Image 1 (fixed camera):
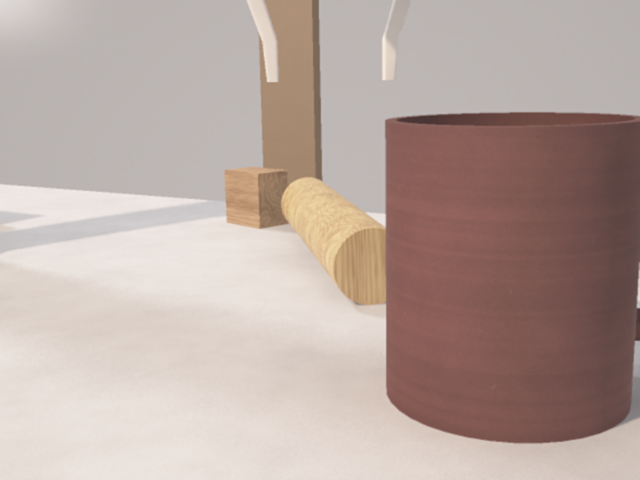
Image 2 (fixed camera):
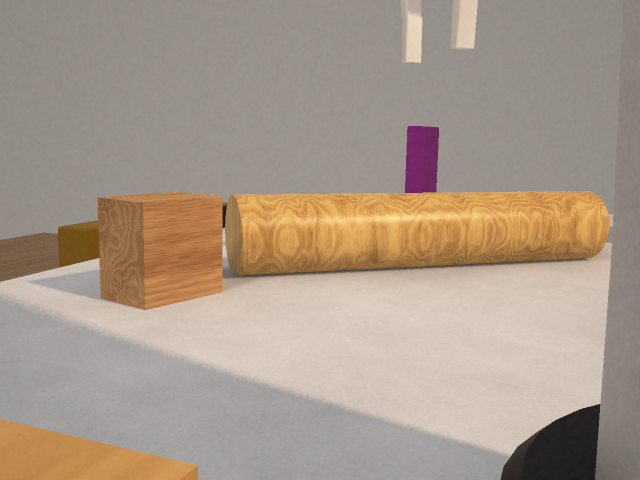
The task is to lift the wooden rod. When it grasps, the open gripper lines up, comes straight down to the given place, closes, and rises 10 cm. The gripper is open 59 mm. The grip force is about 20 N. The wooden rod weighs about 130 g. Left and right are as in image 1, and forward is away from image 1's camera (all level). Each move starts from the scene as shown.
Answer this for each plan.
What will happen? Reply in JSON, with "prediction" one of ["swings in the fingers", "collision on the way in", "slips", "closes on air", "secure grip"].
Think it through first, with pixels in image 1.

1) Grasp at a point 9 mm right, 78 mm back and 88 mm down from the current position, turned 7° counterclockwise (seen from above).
Open fingertips: [295, 268] and [412, 261]
Their height above the table: 15 mm
Way in: clear.
The fingers overlap it by 22 mm from their tips.
Width at the pads: 36 mm
Once gripped, the pads press on it head-on.
Weight: about 130 g
Center of mass: [333, 228], 79 mm horizontally from the middle of where it's gripped
The pads can hold that.
Answer: {"prediction": "secure grip"}

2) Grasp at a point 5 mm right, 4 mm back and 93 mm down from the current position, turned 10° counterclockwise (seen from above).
Open fingertips: [292, 248] and [390, 241]
Their height above the table: 10 mm
Way in: clear.
The fingers overlap it by 27 mm from their tips.
Width at the pads: 36 mm
Once gripped, the pads press on it head-on.
Weight: about 130 g
Center of mass: [333, 228], 6 mm horizontally from the middle of where it's gripped
The pads can hold that.
Answer: {"prediction": "secure grip"}

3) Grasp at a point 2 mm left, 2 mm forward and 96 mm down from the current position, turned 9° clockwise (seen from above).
Open fingertips: [281, 246] and [381, 246]
Their height above the table: 8 mm
Way in: clear.
The fingers overlap it by 29 mm from their tips.
Width at the pads: 39 mm
Once gripped, the pads press on it about 15° from head-on.
Weight: about 130 g
Center of mass: [333, 228], 1 mm horizontally from the middle of where it's gripped
The pads can hold that.
Answer: {"prediction": "secure grip"}

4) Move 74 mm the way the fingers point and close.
Open fingertips: [282, 212] and [383, 209]
Their height above the table: 30 mm
Way in: clear.
The fingers overlap it by 8 mm from their tips.
They meet a corner or a slope.
That's too steep for friction to hold.
Answer: {"prediction": "slips"}

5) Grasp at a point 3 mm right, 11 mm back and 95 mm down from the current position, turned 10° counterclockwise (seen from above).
Open fingertips: [289, 253] and [389, 246]
Their height above the table: 8 mm
Way in: clear.
The fingers overlap it by 29 mm from their tips.
Width at the pads: 37 mm
Once gripped, the pads press on it head-on.
Weight: about 130 g
Center of mass: [333, 228], 13 mm horizontally from the middle of where it's gripped
The pads can hold that.
Answer: {"prediction": "secure grip"}

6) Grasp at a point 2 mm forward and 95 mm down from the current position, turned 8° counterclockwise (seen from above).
Open fingertips: [284, 248] and [382, 242]
Their height above the table: 9 mm
Way in: clear.
The fingers overlap it by 28 mm from their tips.
Width at the pads: 36 mm
Once gripped, the pads press on it head-on.
Weight: about 130 g
Center of mass: [333, 228], 1 mm horizontally from the middle of where it's gripped
The pads can hold that.
Answer: {"prediction": "secure grip"}
